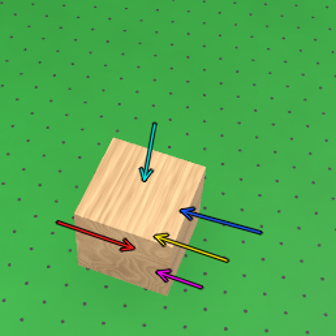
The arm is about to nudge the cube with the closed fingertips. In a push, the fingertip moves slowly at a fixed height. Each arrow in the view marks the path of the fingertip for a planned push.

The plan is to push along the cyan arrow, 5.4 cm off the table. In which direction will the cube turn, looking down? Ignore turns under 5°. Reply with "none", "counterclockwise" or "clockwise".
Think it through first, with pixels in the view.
The push goes from (154, 123) to (144, 179).
In the view, it goes mostly down.
The center of mass is at (140, 217). Projected to the push's height, it's at (141, 196).
The push's line passes through the center of mass.
Pushing down, through the center of mass, slides it with almost no turn.
Answer: none
